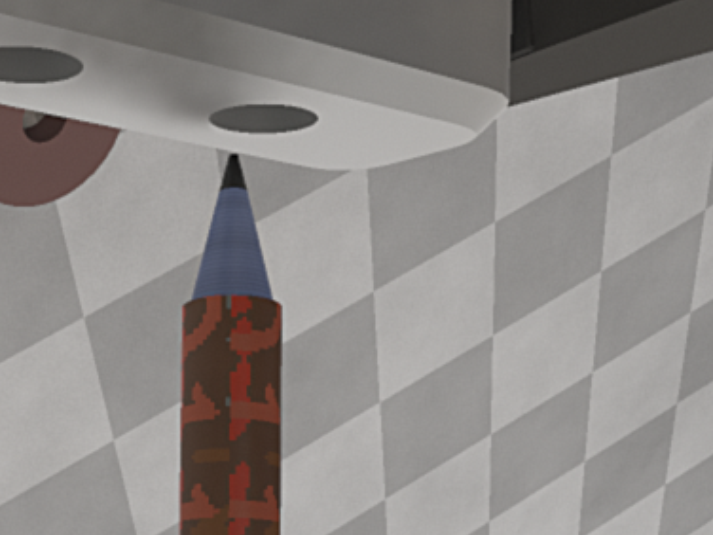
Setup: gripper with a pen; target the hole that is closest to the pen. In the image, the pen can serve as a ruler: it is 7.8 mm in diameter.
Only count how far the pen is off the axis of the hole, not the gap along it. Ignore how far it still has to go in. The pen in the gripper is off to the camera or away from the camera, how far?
Away from the camera, 2.6 mm.
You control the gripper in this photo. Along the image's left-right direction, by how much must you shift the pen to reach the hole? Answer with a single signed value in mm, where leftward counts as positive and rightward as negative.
-2.2 mm
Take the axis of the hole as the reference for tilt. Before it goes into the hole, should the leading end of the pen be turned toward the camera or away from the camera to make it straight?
toward
